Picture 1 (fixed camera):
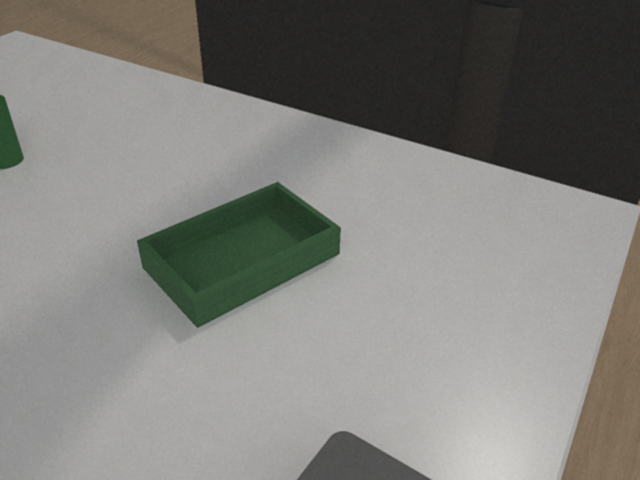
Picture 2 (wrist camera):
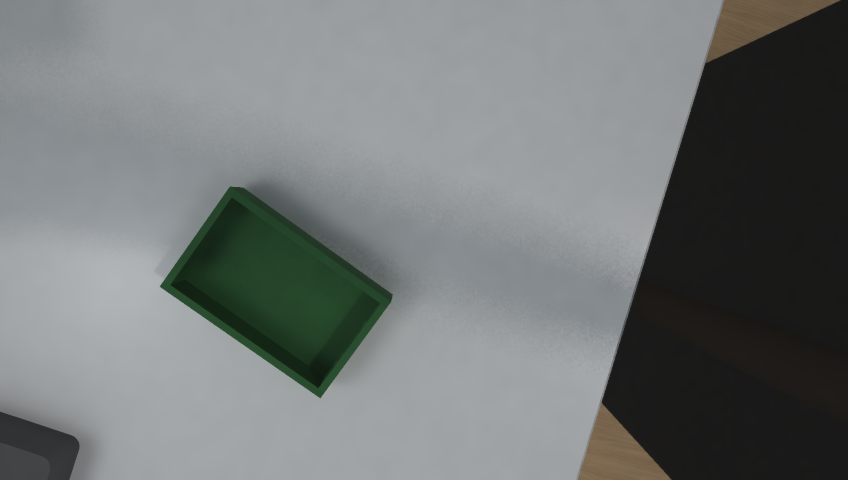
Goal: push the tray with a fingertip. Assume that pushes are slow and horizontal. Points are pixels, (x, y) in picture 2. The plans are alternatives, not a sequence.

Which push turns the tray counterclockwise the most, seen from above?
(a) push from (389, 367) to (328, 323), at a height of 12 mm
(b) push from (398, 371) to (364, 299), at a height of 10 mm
(b)
